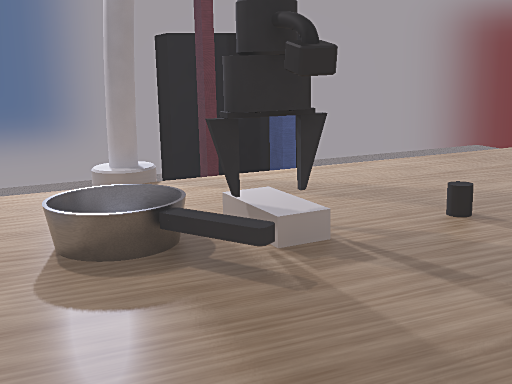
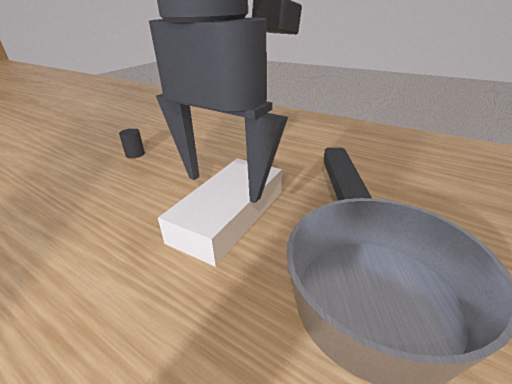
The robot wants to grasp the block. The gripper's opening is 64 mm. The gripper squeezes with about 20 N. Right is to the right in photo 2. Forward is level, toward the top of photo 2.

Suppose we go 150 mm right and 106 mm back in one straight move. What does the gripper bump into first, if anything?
The pan
